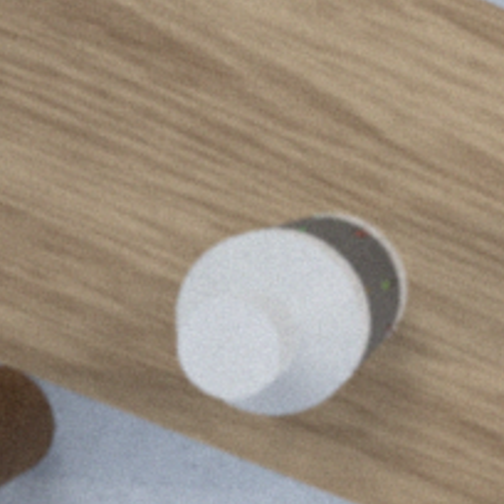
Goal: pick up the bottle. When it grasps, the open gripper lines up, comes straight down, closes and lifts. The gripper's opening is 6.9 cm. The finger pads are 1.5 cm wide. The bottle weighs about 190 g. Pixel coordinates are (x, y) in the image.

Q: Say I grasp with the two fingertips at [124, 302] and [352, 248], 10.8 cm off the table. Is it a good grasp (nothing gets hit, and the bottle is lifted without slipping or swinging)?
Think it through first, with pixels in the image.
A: Way in: clear.
The fingers overlap it by 2.3 cm from their tips.
They meet a corner or a slope.
That's too steep for friction to hold.
Answer: No
